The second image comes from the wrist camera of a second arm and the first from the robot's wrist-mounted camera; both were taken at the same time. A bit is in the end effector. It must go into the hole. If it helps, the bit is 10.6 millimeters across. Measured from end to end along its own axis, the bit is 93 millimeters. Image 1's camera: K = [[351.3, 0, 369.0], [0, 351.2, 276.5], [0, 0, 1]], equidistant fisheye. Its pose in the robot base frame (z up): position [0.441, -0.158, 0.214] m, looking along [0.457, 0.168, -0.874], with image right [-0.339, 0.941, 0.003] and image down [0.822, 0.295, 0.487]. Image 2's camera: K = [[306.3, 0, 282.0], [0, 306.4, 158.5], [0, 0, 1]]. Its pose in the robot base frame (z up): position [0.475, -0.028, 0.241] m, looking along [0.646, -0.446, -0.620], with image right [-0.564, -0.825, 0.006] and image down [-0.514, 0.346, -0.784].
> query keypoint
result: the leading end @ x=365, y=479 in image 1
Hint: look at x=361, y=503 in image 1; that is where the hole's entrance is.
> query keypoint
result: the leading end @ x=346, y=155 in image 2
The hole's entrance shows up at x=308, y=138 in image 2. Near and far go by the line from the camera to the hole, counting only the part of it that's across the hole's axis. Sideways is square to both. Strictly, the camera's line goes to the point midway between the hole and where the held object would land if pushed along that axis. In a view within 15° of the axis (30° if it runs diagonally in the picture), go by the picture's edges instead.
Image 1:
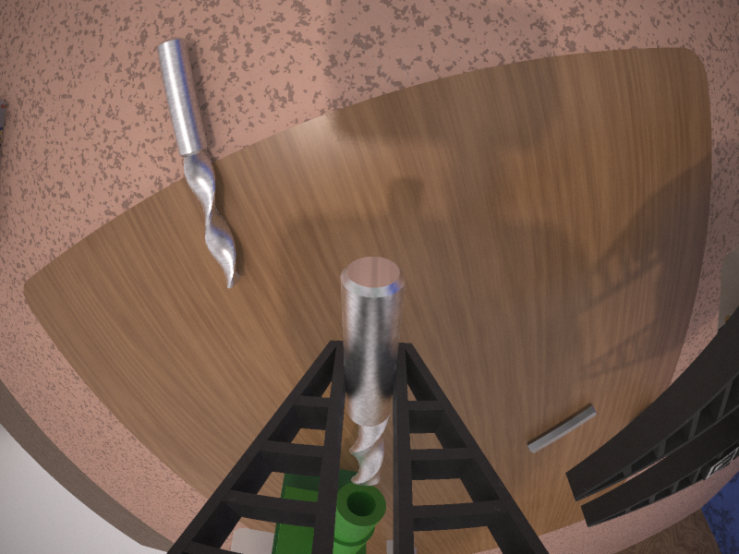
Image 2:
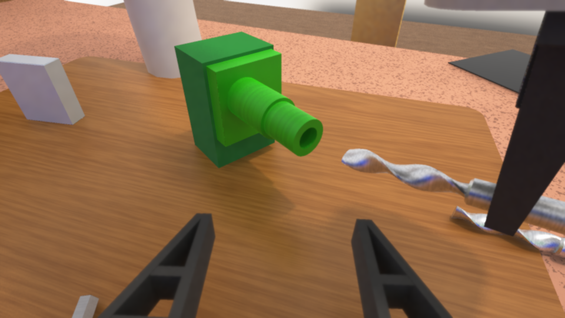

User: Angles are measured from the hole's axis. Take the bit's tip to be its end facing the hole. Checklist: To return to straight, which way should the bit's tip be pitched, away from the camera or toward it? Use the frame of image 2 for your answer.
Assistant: The tip should be pitched 5° away from the camera.
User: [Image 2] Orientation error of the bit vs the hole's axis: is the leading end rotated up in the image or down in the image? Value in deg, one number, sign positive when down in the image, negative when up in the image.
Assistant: +15
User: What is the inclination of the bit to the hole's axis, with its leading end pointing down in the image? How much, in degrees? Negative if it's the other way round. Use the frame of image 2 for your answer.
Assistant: +15
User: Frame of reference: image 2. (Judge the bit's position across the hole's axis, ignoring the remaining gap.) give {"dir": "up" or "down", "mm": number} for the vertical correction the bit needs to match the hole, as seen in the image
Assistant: {"dir": "down", "mm": 2.8}
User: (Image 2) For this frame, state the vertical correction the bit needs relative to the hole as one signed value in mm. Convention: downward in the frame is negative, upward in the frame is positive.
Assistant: -2.8 mm
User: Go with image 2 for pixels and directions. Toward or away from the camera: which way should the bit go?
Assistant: Toward the camera
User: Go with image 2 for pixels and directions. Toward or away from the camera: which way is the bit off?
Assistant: Away from the camera
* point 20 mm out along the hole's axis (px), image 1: x=374, y=483
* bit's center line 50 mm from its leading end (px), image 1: x=368, y=411
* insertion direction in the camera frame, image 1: [-0.26, 0.84, 0.47]
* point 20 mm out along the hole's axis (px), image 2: x=337, y=156
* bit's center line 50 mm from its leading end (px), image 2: x=464, y=189
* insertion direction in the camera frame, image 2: [-0.63, -0.48, 0.60]
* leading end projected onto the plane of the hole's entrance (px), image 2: x=313, y=135
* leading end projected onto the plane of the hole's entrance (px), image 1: x=352, y=502
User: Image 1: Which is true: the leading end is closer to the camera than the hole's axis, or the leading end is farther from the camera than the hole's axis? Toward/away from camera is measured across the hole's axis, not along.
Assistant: closer
